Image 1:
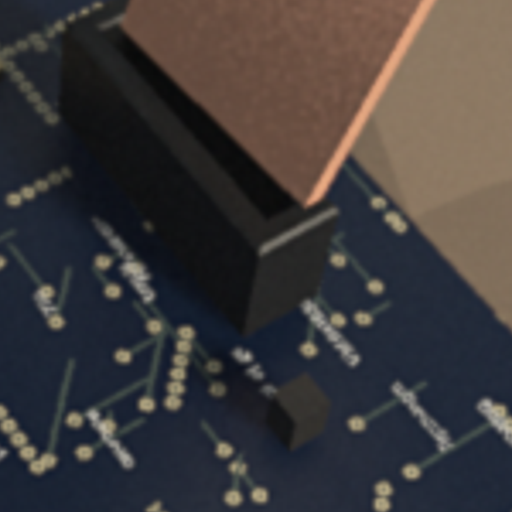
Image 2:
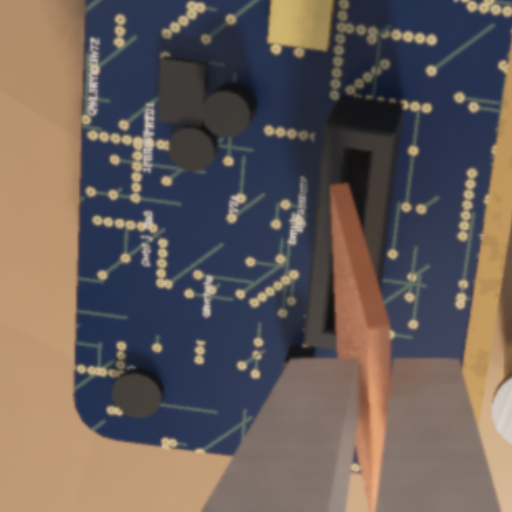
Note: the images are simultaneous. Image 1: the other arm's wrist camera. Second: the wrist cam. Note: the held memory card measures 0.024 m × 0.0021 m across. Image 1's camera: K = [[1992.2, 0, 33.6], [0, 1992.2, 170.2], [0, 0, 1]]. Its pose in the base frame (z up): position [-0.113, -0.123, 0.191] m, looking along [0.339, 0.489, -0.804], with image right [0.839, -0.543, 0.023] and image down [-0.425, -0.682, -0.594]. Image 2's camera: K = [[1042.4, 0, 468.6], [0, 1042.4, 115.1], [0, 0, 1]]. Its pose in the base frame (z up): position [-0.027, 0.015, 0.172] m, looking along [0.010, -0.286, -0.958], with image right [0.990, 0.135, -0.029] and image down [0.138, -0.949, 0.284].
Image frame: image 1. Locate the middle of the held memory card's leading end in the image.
[217, 111]
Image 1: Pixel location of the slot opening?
[196, 111]
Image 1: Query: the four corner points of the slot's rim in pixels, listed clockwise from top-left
[102, 27], [131, 13], [296, 200], [266, 217]
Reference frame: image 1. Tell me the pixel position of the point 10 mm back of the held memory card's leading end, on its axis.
[256, 31]
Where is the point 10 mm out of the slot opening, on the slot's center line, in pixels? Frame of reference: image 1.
[207, 39]
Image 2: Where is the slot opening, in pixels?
[346, 243]
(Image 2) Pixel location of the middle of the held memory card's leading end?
[342, 271]
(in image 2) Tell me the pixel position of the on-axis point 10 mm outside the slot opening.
[334, 278]
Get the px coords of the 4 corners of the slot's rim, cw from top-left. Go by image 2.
[343, 147], [370, 151], [349, 334], [324, 331]
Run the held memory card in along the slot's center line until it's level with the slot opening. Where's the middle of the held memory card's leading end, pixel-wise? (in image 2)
[345, 262]
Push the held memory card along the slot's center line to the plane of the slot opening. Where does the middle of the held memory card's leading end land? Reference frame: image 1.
[214, 130]
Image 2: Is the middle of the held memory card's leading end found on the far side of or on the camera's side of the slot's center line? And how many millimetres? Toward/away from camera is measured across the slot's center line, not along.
Far side, 2.5 mm
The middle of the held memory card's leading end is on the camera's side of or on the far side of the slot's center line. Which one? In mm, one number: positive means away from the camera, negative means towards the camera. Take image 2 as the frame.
+2.5
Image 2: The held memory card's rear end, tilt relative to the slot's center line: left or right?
Right
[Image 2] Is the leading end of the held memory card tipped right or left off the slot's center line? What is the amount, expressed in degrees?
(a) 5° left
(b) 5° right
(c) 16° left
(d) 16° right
c
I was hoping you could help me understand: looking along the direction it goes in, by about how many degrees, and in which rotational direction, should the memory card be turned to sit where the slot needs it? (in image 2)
8° clockwise
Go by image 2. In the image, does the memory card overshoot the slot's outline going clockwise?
No.
